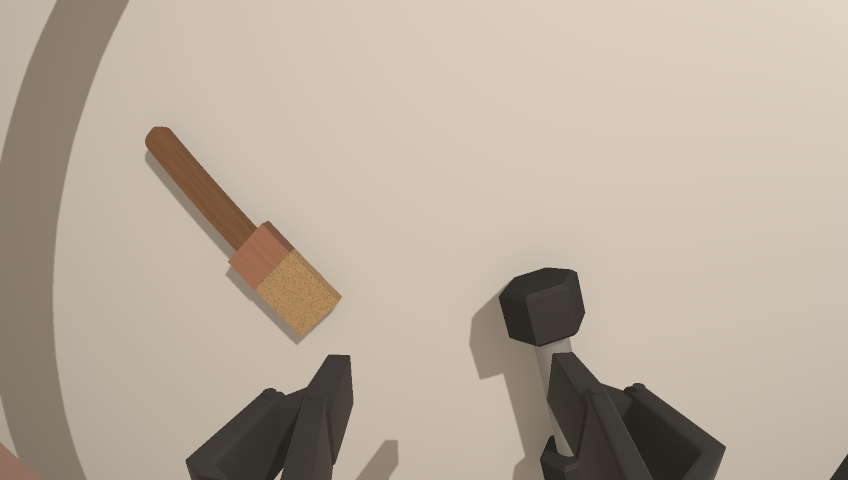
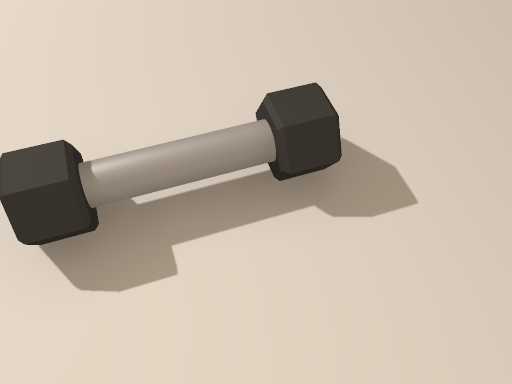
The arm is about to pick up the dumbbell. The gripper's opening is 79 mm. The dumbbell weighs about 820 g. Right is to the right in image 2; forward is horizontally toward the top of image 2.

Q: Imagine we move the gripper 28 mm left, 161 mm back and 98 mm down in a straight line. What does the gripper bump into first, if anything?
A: Nothing
